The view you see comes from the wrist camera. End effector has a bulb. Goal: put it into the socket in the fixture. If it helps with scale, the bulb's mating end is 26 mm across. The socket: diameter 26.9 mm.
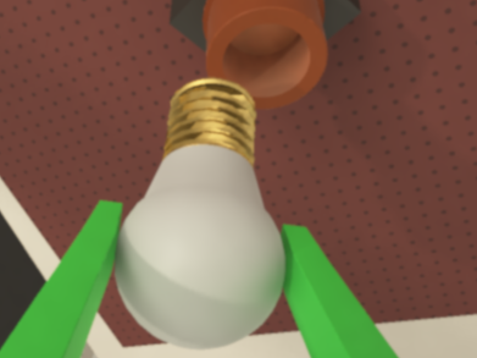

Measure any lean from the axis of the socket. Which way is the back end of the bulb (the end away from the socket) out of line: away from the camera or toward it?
Away from the camera
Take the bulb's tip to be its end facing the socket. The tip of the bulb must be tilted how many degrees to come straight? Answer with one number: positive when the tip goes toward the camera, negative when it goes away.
-10°
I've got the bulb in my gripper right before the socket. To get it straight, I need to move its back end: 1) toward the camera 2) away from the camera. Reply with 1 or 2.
1
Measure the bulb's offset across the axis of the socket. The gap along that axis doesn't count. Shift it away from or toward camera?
Toward
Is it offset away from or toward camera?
Away
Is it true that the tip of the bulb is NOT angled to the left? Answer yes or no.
yes
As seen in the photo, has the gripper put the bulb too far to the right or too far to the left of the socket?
It has put it too far to the left.
